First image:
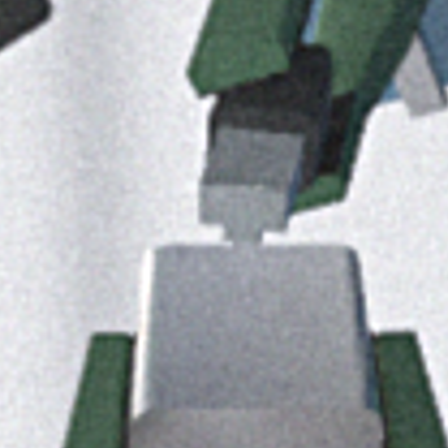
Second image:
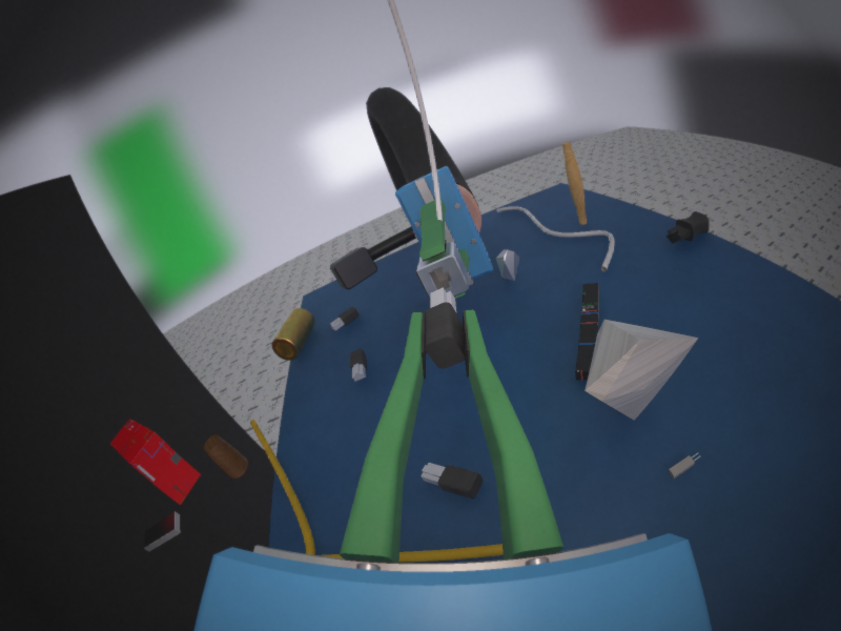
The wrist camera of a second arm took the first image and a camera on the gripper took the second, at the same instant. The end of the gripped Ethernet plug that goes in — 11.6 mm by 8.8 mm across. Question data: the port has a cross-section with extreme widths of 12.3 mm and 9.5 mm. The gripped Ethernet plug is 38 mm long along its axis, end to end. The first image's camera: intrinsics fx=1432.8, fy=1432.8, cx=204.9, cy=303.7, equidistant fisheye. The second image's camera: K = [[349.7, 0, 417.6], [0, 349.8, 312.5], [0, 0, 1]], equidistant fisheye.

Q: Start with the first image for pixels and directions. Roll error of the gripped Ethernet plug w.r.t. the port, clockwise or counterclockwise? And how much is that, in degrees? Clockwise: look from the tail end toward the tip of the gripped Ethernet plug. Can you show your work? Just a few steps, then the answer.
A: Across its tip, its midline runs from (197, 203) to (287, 214)
Matched to the port, that would run from (197, 205) to (287, 212)
So it's rolled about 3° counterclockwise
So: 3 degrees counterclockwise

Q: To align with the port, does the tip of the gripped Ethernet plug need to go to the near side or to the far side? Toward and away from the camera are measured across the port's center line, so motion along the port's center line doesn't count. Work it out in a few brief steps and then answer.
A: The first image: tip at (242, 208), port at (243, 319)
The second image: tip at (442, 299), port at (439, 280)
Let g be the gap along the axis, d the offset away from the first image's camera, and s the offset to the right in the first image
s ≈ 0.0 mm
In the first image it looks 14.1 mm out along the axis: 0.58 g - 0.82 d = 14.1
In the second image it looks 2.1 mm across the axis (right is positive): 0.87 d + 0.49 s = 2.1
Solving: g = 27.7 mm, d = 2.4 mm
So: Near side

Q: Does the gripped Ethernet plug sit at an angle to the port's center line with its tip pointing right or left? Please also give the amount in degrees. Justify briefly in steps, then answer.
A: Tip at (242, 208)
30 mm back along its center line: (276, 101)
If it were straight, that would be at (240, 103)
The difference has a component of 35.7 px right
At about 6.85 px/mm, that's 35.7 / 6.85 = 5.2 mm
Its tail end leans asin(5.2 / 30) = 10° that way, so its tip points left
So: 10 degrees left
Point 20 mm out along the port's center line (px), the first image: (242, 225)
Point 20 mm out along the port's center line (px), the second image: (438, 294)
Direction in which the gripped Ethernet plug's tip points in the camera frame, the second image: [0.03, -0.59, 0.81]
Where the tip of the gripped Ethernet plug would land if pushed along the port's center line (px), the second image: (443, 278)
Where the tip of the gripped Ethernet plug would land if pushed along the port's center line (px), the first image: (243, 336)
